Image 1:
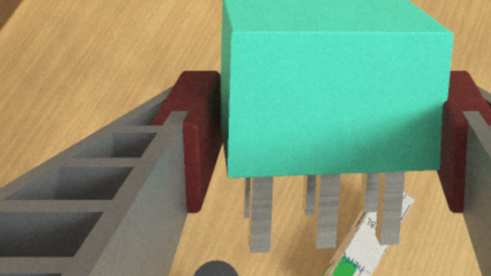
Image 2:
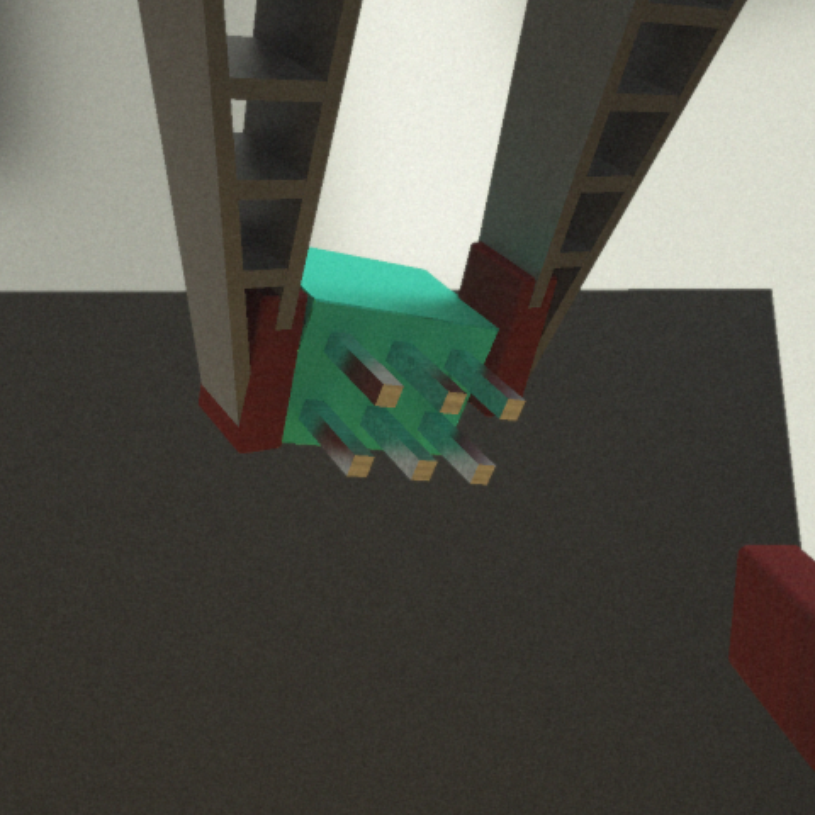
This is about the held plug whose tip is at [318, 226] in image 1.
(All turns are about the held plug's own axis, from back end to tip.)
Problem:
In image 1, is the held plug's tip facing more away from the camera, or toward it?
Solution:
away

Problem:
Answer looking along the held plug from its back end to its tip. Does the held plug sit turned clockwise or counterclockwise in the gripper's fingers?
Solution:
counterclockwise

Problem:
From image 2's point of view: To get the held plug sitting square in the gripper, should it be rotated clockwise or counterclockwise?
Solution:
counterclockwise
